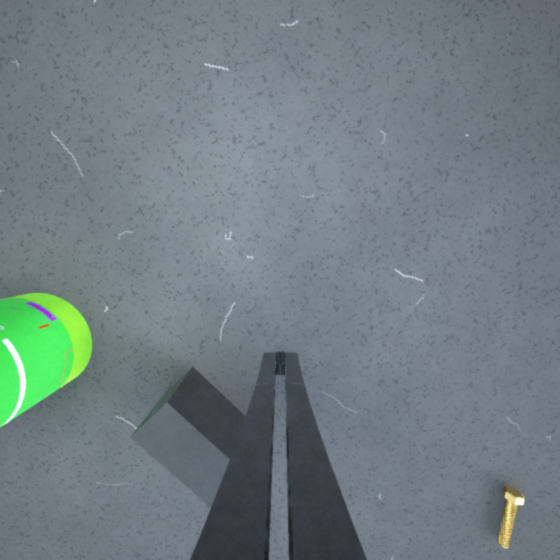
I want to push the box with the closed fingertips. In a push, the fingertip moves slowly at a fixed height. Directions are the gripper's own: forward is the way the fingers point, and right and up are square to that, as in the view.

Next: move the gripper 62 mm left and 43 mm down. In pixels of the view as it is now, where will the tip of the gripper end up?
(169, 428)

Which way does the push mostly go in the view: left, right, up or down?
left

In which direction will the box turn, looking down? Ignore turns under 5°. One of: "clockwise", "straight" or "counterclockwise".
counterclockwise
